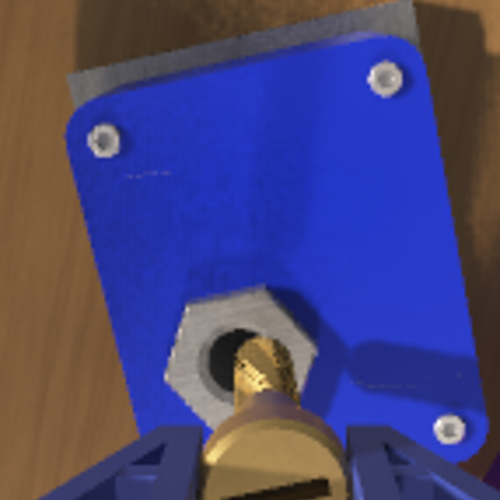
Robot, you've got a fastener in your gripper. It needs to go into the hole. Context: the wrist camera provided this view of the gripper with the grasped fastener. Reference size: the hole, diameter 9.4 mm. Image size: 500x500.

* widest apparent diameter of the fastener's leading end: 58 px
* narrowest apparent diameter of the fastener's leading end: 56 px
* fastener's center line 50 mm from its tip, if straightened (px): x=259, y=492

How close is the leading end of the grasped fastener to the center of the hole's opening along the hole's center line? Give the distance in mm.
Unclear when looking along the axis: roughly 4 to 24 mm. A side view would settle it.
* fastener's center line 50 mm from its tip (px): x=274, y=483
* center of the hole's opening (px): x=240, y=364

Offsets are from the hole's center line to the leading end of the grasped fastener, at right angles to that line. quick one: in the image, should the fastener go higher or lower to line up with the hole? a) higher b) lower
b

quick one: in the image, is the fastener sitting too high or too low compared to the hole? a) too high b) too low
a

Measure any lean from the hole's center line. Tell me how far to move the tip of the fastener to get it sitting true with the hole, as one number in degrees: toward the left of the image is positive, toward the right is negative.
-2°

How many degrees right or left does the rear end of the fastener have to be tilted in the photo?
2° left.
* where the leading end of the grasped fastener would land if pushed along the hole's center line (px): x=263, y=351
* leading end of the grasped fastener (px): x=263, y=364
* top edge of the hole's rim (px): x=240, y=331
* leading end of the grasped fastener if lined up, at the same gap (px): x=239, y=378

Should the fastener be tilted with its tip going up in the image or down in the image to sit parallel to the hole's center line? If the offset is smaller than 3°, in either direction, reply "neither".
neither
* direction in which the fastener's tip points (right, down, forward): [-0.03, -0.29, 0.96]
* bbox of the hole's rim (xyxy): [207, 331, 274, 396]
